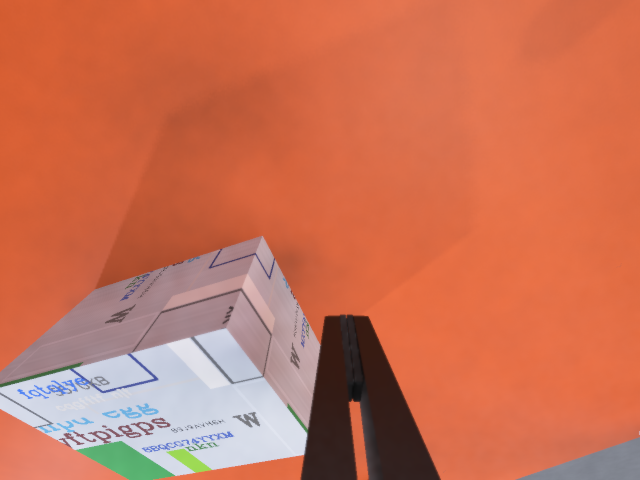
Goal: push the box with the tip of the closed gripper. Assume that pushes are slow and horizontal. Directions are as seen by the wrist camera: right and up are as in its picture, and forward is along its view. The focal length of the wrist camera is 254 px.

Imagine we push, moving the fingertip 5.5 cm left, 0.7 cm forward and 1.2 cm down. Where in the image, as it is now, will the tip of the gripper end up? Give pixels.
(206, 348)

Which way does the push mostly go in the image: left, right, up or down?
left

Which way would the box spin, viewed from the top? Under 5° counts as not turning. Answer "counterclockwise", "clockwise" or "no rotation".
counterclockwise

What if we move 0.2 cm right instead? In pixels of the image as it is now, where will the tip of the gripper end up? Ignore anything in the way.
(351, 323)

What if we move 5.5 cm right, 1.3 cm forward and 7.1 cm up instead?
(472, 146)

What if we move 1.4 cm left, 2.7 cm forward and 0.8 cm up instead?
(311, 289)
